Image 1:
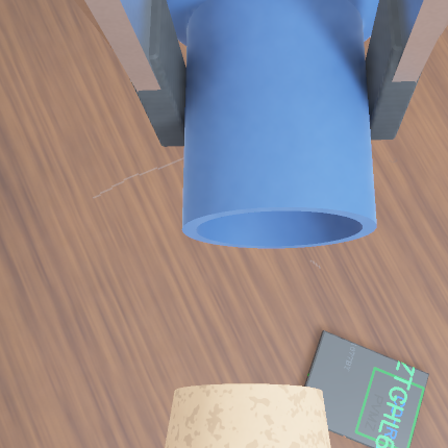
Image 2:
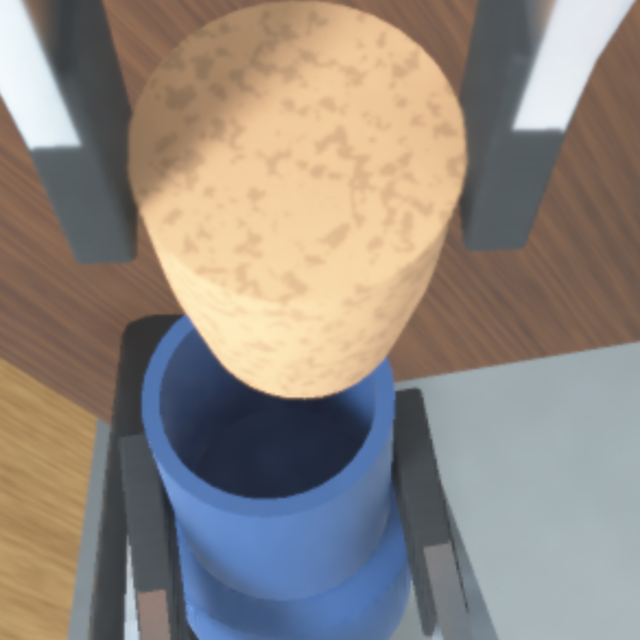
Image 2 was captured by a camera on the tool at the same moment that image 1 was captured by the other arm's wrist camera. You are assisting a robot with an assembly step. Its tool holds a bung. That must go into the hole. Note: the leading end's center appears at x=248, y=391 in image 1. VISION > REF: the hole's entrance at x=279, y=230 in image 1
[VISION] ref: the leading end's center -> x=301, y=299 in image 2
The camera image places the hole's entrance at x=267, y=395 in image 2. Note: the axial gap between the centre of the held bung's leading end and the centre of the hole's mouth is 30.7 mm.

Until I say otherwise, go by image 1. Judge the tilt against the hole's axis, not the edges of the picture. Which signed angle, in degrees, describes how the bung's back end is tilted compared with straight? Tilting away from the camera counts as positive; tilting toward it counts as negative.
-7°
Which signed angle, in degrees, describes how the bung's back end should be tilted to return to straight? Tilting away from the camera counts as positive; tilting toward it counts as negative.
+7°
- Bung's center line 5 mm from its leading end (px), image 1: x=248, y=420
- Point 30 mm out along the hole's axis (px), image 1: x=282, y=387
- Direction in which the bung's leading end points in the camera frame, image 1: [0.00, -0.91, 0.42]
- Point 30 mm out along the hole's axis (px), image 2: x=253, y=304
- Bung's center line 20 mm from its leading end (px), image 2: x=299, y=239
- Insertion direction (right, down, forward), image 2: [0.06, 0.49, 0.87]
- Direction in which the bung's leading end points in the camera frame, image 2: [0.04, 0.38, 0.92]
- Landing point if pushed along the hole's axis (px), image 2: x=309, y=392
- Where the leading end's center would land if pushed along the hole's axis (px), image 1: x=247, y=230
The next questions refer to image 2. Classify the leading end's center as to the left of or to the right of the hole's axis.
Right
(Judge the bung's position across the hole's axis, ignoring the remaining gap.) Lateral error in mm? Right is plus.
6.4 mm
